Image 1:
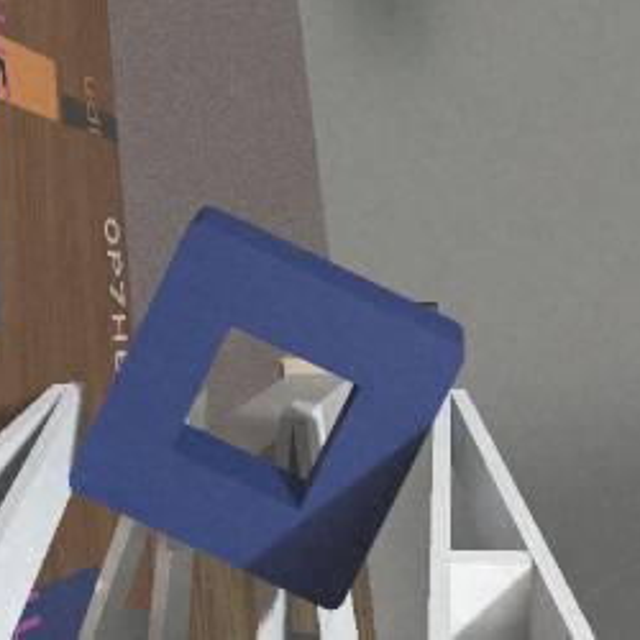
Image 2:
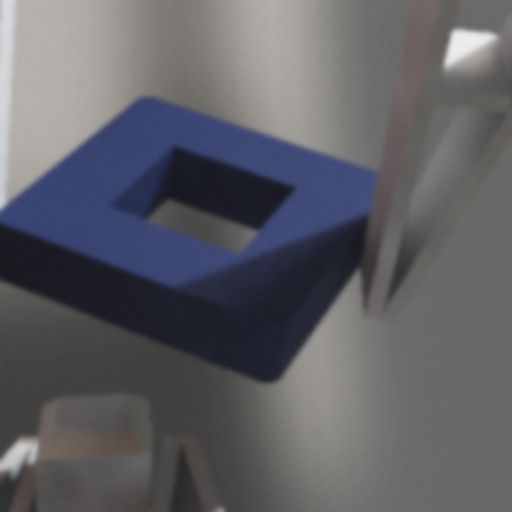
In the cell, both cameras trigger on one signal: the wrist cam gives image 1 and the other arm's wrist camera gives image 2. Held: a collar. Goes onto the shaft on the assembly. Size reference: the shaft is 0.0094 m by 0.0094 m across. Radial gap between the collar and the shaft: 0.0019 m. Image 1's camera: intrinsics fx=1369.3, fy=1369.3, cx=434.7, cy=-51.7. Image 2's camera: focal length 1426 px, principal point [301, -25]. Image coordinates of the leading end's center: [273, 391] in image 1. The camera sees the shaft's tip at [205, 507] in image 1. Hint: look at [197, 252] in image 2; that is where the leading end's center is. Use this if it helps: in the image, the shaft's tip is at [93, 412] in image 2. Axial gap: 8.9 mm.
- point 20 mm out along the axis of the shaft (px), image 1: [137, 565]
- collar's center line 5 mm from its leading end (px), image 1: [267, 413]
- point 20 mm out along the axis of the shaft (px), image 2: [86, 188]
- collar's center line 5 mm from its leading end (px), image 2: [203, 207]
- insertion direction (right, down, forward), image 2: [0.00, 0.98, 0.18]
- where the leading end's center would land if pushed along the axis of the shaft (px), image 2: [199, 342]
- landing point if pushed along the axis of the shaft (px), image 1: [295, 376]
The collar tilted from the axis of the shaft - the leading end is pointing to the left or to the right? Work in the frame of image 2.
left
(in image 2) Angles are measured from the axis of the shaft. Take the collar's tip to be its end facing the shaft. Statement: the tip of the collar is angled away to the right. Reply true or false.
false
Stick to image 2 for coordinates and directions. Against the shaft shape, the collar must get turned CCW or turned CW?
CCW
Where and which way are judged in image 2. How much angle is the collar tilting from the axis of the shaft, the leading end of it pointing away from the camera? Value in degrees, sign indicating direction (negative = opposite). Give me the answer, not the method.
13
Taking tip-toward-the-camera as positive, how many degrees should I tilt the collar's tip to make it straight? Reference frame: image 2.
13 degrees
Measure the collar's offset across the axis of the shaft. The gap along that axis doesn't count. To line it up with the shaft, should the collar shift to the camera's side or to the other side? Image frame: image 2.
the camera's side
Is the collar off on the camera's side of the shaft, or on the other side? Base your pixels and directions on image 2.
the other side
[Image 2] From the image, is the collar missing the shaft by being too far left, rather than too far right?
No
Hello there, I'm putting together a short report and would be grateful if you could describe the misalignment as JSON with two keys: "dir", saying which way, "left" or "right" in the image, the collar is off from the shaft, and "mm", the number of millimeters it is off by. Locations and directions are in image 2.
{"dir": "right", "mm": 9.6}
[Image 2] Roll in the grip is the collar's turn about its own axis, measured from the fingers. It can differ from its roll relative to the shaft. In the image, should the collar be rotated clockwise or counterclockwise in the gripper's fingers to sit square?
counterclockwise
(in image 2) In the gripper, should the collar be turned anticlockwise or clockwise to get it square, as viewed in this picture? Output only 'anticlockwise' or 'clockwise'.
anticlockwise
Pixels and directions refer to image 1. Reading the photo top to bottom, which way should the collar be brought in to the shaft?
Toward the bottom
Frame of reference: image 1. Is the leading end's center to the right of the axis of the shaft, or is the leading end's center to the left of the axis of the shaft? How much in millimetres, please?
right, 9.2 mm
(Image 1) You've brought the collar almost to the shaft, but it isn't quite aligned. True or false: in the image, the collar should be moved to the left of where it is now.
True
